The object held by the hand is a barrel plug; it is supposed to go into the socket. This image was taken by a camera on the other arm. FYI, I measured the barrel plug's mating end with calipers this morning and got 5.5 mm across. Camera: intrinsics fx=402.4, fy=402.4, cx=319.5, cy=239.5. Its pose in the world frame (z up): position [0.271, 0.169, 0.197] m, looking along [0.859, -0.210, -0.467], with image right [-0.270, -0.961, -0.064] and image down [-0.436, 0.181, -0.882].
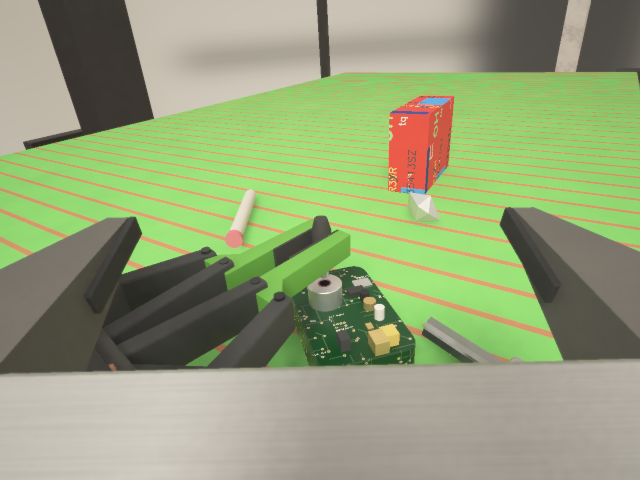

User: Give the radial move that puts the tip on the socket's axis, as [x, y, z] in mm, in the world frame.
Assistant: [0.1, 0.0, 0.0]
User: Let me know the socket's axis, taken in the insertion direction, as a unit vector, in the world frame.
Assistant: [0.00, 0.00, -1.00]
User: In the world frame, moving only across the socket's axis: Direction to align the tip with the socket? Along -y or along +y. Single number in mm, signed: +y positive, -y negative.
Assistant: 0
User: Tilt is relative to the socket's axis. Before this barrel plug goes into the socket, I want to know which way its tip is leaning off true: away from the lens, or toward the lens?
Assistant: Away from the lens
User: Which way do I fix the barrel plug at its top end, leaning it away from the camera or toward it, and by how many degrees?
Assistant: Away from the camera, 3°
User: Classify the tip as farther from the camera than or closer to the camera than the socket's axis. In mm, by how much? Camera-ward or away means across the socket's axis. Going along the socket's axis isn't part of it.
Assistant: 0 mm
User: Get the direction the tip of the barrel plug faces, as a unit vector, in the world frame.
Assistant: [0.05, -0.01, -1.00]
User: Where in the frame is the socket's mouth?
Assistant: (324, 283)
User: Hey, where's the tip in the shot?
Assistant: (324, 276)
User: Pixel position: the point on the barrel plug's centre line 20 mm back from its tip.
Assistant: (322, 245)
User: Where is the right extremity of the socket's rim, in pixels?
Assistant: (329, 282)
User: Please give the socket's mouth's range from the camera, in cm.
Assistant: 22.2 cm
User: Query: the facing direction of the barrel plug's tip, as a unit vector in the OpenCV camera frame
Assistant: [0.05, 0.86, 0.51]
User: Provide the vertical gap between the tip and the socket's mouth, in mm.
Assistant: 5
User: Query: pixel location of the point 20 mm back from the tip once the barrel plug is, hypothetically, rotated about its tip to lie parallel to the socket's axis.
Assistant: (321, 244)
